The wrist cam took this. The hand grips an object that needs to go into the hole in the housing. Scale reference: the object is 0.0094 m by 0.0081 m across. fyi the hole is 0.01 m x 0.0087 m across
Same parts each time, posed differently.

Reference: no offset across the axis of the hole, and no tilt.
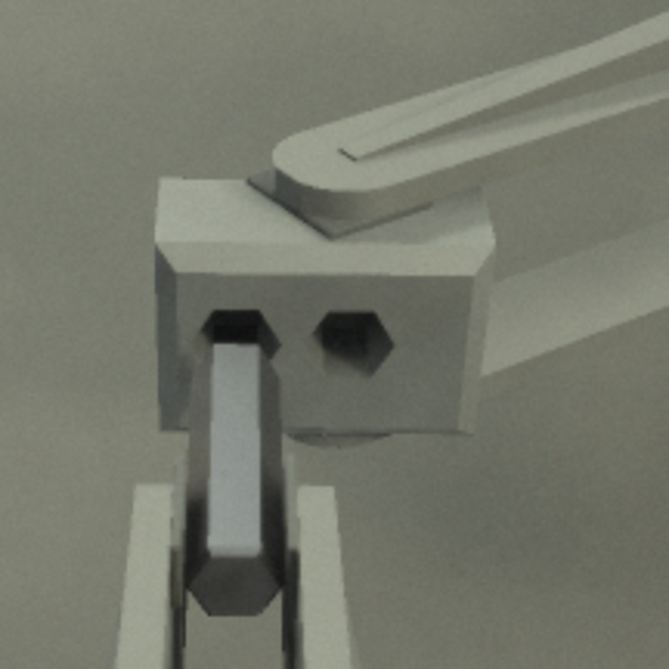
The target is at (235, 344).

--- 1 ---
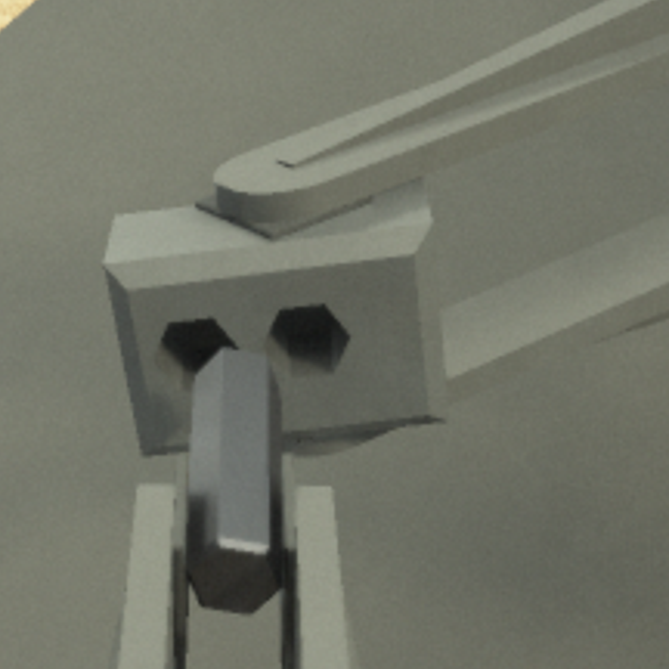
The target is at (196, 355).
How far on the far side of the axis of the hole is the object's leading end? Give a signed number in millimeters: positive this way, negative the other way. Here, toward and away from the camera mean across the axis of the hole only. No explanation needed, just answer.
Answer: -2
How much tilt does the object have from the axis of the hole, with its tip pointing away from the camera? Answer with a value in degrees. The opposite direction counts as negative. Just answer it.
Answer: -4
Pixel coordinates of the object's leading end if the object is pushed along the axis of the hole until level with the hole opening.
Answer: (239, 343)

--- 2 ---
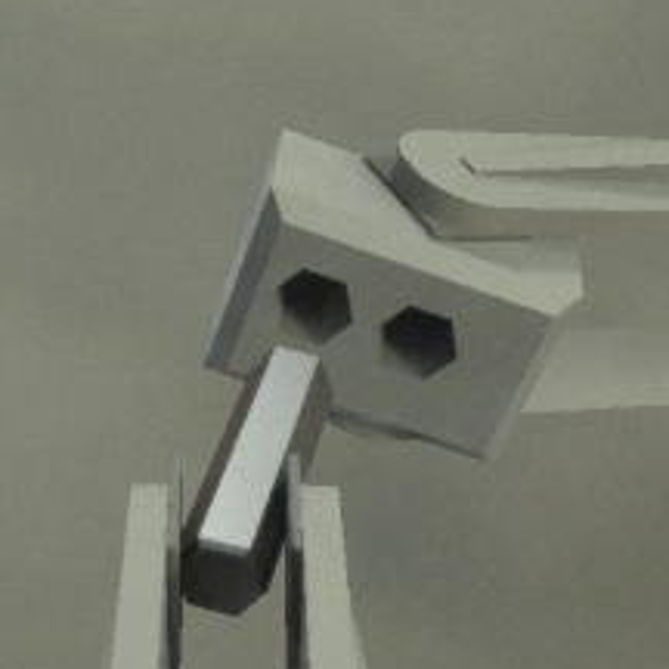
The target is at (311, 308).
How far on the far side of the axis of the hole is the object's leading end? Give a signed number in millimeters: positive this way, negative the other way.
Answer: 3
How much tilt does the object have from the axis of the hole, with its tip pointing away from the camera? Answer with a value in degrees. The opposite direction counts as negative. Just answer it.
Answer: 0
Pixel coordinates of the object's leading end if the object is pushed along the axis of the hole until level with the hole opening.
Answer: (300, 327)

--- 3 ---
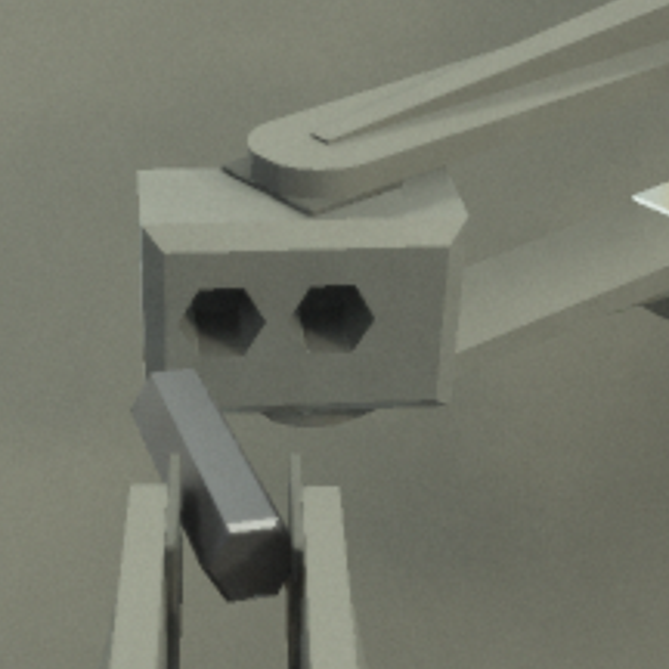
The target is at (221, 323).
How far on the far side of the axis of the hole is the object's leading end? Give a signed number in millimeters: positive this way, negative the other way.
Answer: 2
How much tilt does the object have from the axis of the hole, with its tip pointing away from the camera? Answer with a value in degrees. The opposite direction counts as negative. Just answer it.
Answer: 5
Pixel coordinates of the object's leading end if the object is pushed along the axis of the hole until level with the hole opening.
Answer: (167, 348)

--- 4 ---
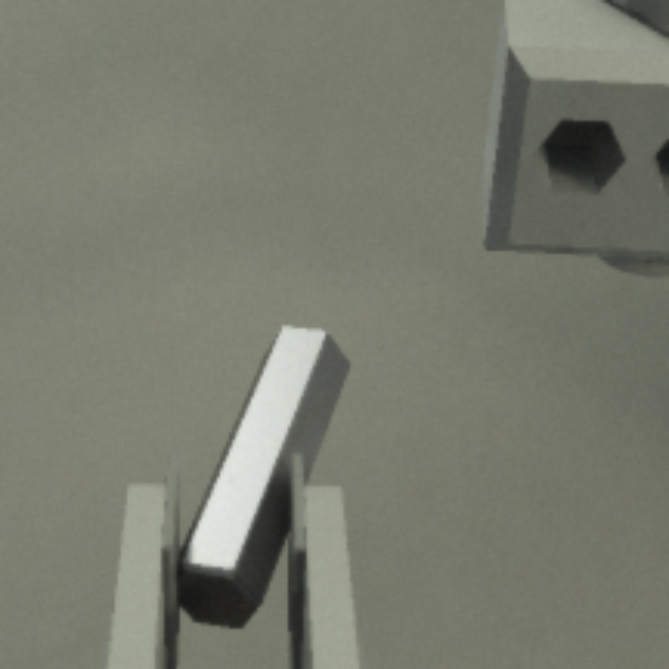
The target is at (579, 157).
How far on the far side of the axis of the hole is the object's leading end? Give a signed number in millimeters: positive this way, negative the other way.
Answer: 11
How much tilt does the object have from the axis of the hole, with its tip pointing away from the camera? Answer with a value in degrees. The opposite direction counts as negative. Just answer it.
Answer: -5
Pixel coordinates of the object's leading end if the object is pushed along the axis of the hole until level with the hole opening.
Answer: (319, 254)

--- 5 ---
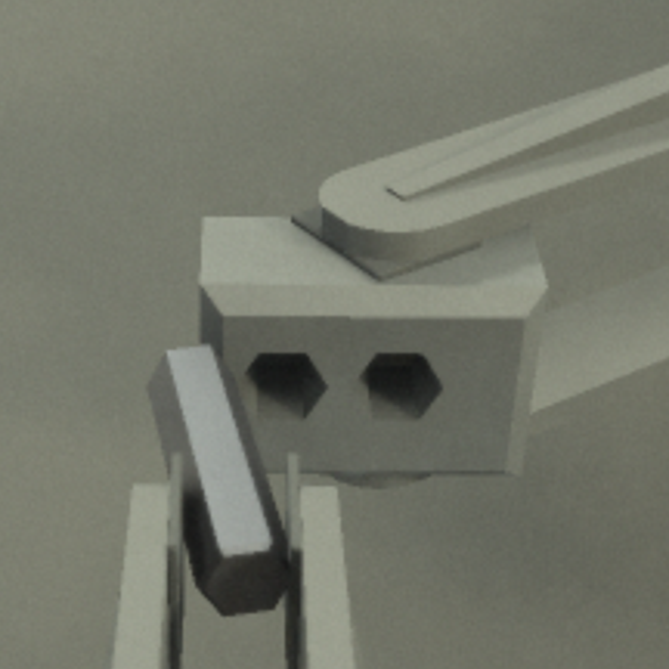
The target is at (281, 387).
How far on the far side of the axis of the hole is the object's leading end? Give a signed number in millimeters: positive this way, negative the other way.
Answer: -2
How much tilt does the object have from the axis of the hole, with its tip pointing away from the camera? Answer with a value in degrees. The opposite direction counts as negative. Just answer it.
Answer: 1
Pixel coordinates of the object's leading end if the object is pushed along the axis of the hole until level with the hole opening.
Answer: (189, 373)

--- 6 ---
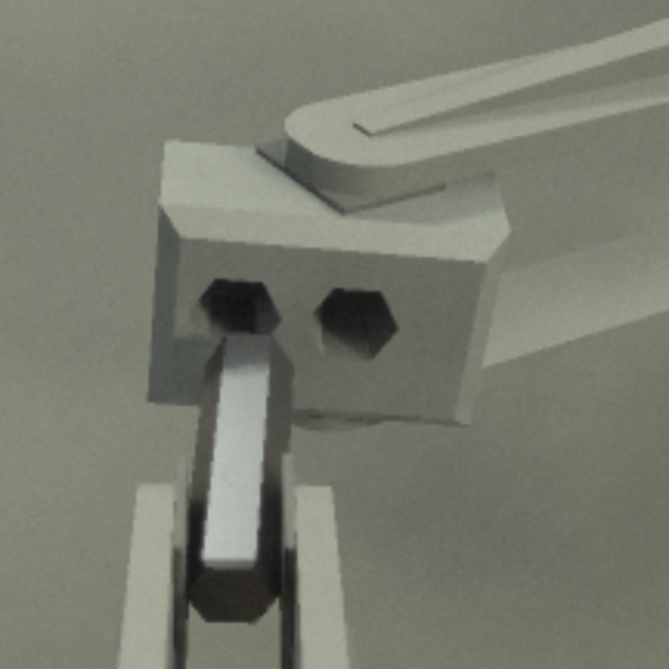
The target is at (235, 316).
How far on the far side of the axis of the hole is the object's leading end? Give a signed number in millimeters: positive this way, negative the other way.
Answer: 4
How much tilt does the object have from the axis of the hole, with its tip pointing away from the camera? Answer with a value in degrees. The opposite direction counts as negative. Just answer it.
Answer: -5
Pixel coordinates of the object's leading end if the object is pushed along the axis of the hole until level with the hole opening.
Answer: (249, 346)

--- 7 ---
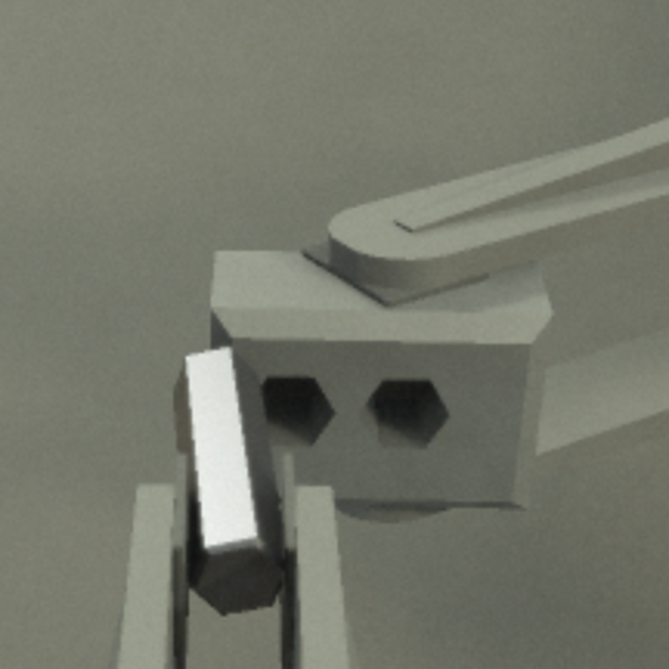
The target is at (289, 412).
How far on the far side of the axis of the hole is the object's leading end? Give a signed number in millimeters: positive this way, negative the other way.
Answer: -4
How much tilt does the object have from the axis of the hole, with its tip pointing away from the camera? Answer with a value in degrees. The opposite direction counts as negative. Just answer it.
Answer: -2
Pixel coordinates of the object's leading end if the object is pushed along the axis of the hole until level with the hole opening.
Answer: (215, 376)
